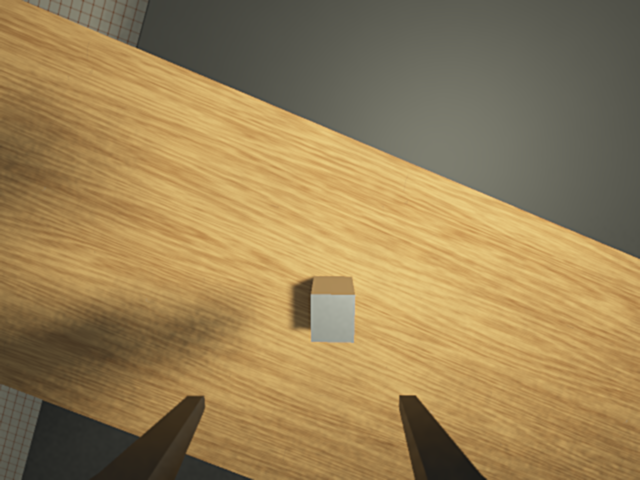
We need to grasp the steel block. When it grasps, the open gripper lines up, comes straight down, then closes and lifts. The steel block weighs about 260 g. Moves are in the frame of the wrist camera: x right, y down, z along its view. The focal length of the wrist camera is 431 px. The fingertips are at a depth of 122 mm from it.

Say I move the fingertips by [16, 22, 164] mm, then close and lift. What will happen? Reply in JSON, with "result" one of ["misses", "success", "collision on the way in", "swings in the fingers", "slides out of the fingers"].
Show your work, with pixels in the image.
Open fingertips: [294, 342] and [377, 342]
Their height above the table: 22 mm
Way in: clear.
Between the pads: nothing. They close 6 mm to the side of it.
Answer: {"result": "misses"}
